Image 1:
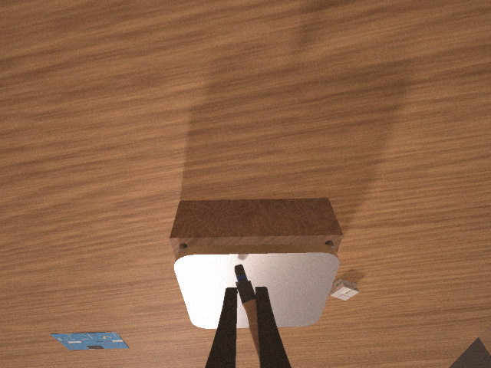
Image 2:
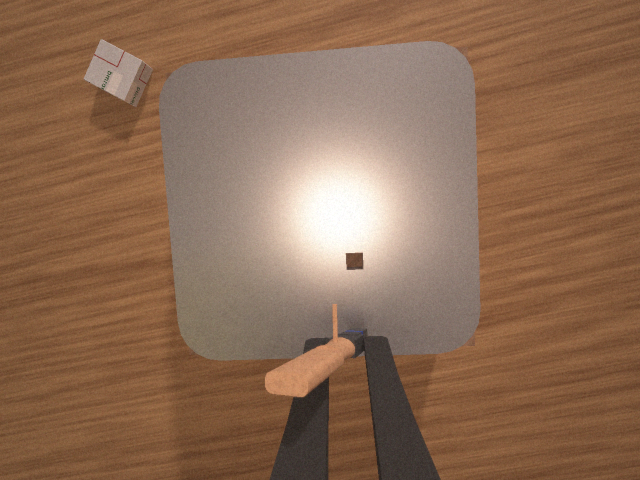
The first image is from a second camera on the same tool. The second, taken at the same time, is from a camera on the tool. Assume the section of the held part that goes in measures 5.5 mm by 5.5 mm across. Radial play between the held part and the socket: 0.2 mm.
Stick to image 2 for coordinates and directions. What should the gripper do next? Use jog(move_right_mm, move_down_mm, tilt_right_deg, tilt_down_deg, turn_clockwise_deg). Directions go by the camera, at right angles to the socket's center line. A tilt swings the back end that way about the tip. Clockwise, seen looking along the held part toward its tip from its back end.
jog(-2.1, -25.4, 18, 10, 0)
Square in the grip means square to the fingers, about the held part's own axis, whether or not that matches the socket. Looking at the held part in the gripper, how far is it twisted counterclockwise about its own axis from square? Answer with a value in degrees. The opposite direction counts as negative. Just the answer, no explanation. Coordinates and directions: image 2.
-2
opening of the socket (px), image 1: (240, 283)
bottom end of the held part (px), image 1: (237, 266)
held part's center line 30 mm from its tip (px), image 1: (254, 316)
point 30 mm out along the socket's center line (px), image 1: (239, 330)
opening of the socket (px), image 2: (354, 261)
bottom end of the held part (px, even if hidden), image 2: (360, 335)
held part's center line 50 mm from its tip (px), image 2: (299, 375)
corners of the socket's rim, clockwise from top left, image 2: (345, 253), (362, 252), (363, 269), (346, 270)
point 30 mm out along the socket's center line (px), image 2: (359, 277)
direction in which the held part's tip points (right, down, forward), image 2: [0.36, 0.10, 0.93]
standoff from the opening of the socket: 2.8 mm
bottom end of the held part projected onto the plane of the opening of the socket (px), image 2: (360, 332)
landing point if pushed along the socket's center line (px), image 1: (237, 262)
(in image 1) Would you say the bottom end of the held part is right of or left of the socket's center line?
left
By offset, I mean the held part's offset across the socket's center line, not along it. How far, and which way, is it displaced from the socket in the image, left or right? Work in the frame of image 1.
1.5 mm left
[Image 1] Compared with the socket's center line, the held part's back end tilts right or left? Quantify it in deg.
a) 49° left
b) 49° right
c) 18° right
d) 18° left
c
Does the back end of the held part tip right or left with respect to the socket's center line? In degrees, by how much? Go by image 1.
right, 18°
